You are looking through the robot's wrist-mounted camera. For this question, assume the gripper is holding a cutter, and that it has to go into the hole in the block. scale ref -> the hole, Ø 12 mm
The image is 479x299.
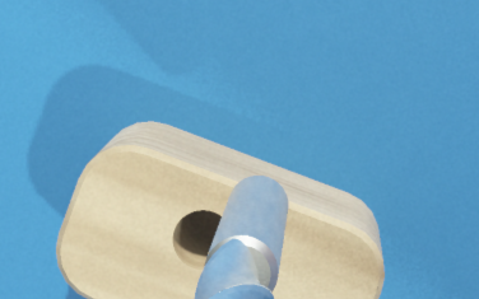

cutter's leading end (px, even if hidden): (258, 203)
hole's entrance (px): (203, 240)
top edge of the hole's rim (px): (202, 210)
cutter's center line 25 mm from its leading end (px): (249, 238)
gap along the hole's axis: 18.9 mm
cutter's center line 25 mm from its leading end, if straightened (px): (249, 239)
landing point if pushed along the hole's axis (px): (264, 181)
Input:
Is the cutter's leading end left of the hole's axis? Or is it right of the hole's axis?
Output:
right
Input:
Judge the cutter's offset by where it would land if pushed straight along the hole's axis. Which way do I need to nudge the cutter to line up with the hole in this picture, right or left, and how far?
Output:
Left, 12.0 mm
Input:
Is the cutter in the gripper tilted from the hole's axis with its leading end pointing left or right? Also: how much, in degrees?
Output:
0.0°
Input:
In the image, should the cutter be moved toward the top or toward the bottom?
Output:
Bottom
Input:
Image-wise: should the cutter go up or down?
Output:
Down
